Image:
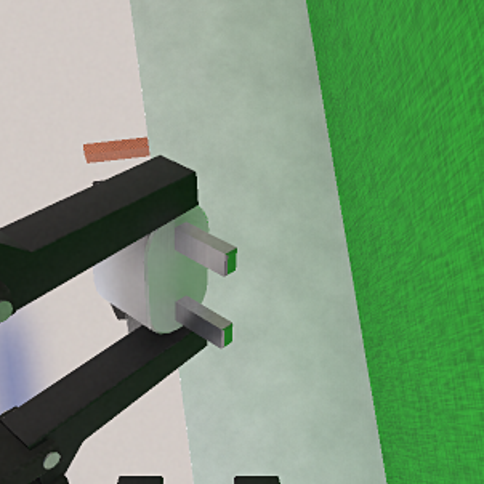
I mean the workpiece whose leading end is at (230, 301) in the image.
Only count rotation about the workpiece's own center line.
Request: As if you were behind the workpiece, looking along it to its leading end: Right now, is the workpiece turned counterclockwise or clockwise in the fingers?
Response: Counterclockwise
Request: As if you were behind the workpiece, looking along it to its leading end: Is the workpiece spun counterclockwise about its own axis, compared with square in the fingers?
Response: Yes
